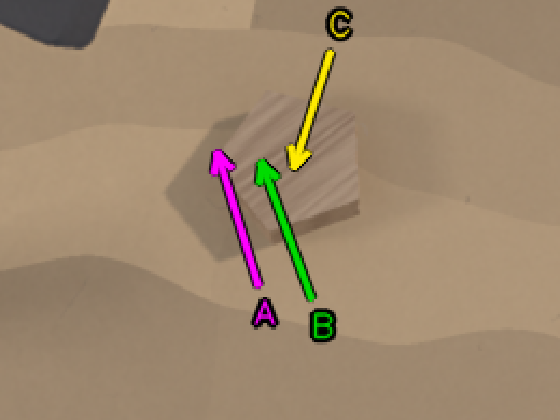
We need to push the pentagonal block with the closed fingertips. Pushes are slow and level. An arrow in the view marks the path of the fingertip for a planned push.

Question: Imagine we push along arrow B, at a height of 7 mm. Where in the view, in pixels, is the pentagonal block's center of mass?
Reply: (293, 166)

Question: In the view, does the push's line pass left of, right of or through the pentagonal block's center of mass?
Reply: Left of it

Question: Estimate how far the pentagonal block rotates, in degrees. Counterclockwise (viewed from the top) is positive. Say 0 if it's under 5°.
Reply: -48
